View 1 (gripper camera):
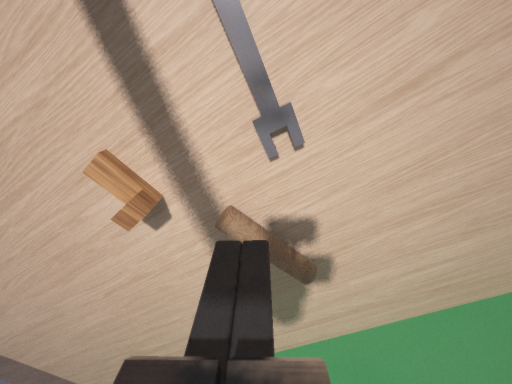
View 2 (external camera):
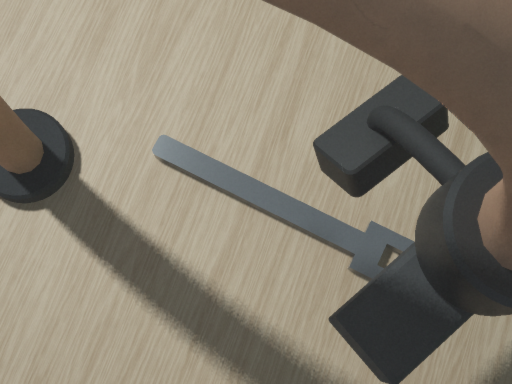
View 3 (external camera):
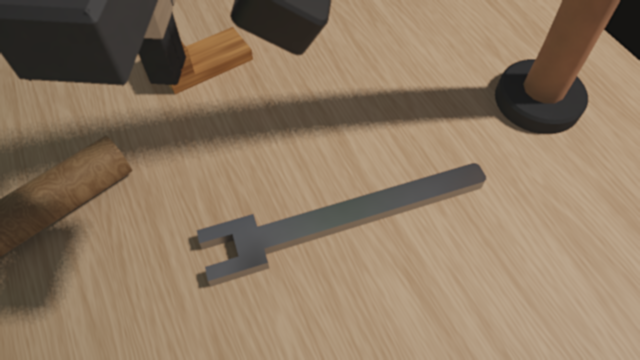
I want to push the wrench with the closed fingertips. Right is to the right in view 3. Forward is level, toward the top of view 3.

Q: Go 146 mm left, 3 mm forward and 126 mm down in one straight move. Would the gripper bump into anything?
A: No.
